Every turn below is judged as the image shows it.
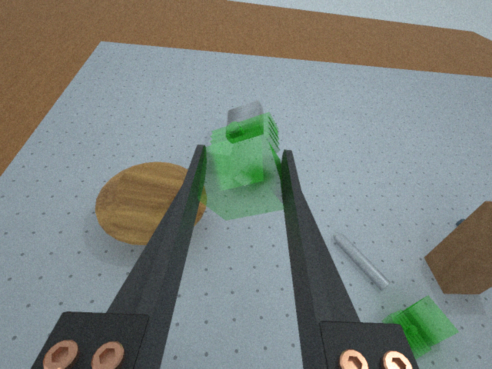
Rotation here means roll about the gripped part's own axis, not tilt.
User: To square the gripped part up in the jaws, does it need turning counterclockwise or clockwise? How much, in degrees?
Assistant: Clockwise, 29°
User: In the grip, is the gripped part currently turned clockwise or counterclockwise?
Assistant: Counterclockwise
